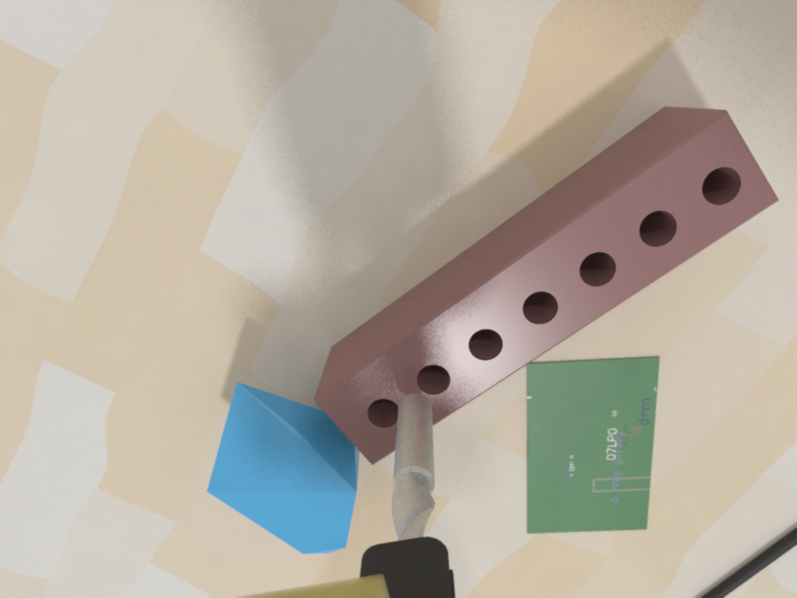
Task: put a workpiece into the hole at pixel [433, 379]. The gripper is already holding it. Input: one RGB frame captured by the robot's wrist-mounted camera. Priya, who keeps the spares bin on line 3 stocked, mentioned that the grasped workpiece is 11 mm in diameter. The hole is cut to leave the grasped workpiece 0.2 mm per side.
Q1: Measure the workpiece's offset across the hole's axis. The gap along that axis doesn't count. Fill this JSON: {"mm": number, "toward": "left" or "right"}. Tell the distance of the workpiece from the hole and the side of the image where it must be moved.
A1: {"mm": 6.3, "toward": "right"}
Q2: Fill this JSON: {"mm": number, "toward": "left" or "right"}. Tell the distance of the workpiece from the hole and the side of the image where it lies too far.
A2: {"mm": 6.3, "toward": "left"}
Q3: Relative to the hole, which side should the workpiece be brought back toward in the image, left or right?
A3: Right
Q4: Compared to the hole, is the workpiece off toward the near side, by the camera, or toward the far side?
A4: Toward the far side, 4.9 mm.
